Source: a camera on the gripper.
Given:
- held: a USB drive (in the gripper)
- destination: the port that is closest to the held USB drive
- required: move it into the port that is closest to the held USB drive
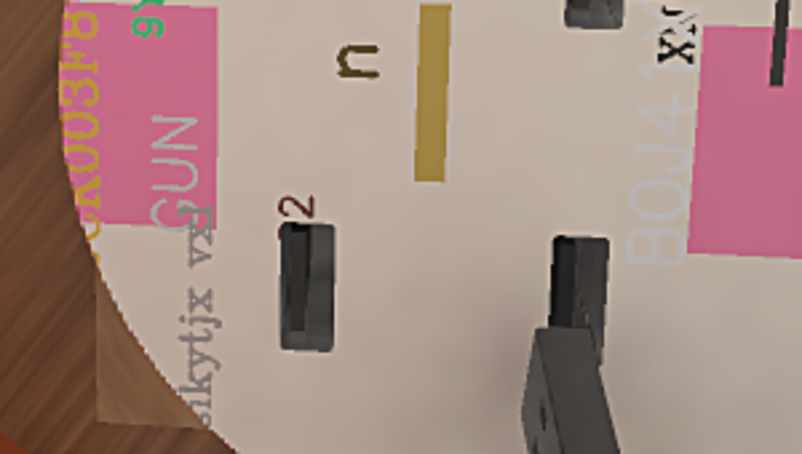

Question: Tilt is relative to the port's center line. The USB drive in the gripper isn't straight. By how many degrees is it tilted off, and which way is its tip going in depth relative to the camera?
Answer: 22°, tip toward the camera
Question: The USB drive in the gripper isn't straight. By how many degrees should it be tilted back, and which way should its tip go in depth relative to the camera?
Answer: 22°, tip away from the camera
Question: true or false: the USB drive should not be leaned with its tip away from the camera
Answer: false
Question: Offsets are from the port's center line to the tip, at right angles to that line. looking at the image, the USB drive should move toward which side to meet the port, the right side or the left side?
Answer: the right side
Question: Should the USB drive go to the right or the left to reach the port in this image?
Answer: The right
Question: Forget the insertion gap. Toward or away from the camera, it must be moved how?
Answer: Toward the camera
